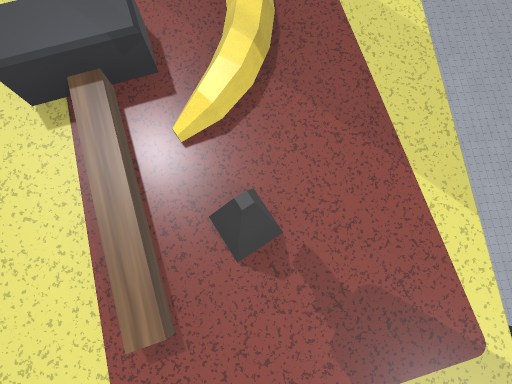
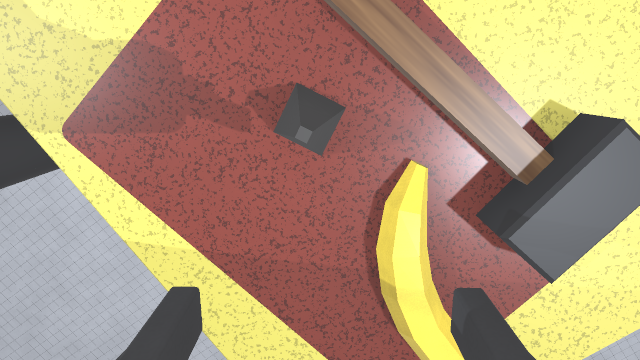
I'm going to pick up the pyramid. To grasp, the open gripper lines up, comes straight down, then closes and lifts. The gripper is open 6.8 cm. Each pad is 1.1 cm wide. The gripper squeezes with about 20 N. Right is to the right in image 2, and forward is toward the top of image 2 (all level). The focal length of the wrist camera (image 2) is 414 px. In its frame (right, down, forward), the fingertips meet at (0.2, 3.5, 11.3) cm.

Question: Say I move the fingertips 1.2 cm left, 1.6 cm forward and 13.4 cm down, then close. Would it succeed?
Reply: No
